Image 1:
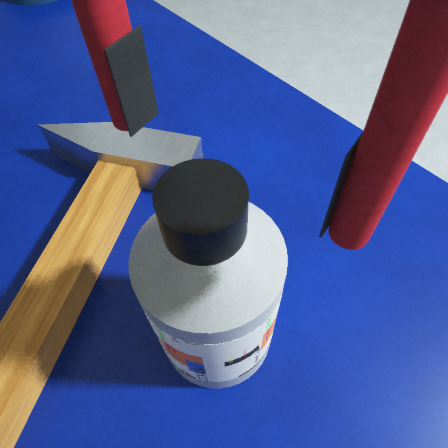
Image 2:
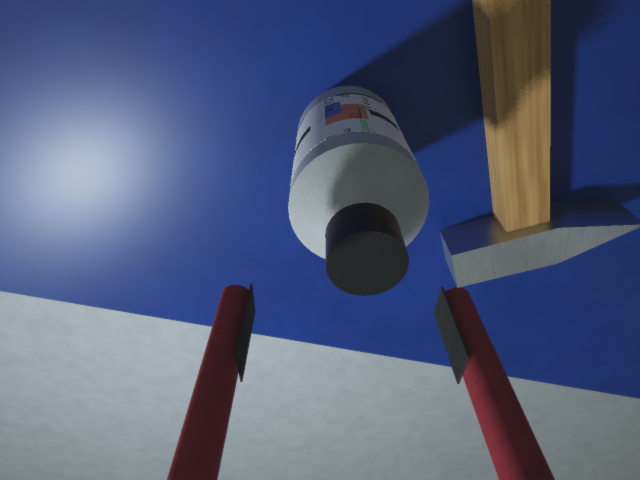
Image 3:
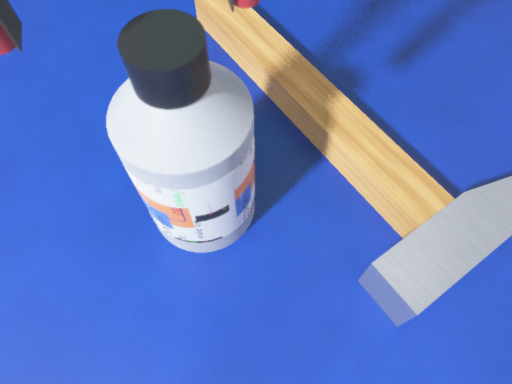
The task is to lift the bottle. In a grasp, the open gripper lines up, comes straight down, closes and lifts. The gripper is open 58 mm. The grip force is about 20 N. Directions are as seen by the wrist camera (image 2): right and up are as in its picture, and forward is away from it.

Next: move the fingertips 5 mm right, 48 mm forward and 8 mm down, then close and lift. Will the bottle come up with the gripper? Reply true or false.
false
